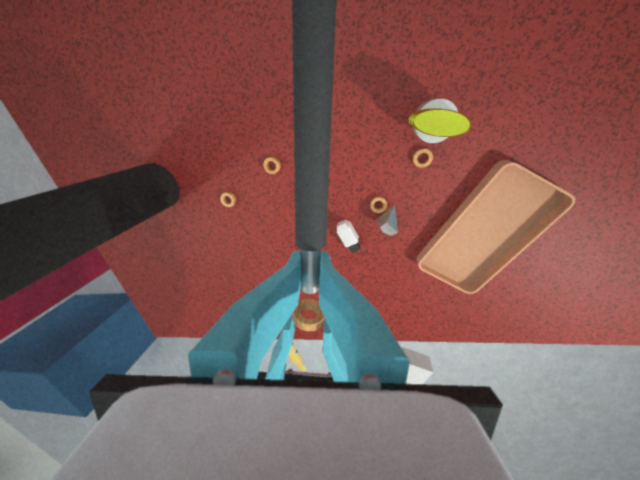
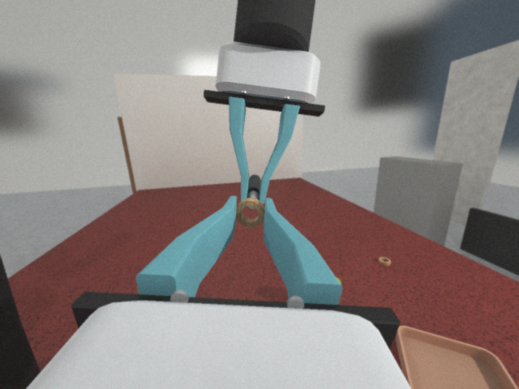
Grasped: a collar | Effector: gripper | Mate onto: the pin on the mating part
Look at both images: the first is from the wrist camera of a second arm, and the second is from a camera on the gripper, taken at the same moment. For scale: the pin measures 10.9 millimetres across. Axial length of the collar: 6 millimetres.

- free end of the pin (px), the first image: [310, 289]
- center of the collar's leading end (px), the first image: [309, 310]
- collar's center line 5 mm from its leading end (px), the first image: [308, 316]
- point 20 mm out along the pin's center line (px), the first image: [309, 315]
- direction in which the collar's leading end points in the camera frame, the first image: [0.14, -0.84, -0.53]
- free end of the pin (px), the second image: [252, 204]
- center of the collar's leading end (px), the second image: [251, 210]
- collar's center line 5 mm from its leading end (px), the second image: [250, 213]
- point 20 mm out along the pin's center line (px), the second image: [251, 211]
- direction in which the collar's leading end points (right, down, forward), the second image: [0.12, -0.31, 0.94]
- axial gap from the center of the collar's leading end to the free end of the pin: 16 mm
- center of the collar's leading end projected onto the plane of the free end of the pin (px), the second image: [251, 205]
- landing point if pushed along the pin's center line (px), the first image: [309, 289]

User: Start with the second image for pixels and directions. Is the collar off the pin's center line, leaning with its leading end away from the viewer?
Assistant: no

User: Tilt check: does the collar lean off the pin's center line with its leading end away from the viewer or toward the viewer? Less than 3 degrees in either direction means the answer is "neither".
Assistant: toward

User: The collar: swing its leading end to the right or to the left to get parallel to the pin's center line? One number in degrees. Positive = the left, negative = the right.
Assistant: 7

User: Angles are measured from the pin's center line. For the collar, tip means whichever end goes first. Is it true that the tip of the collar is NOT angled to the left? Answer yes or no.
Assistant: yes
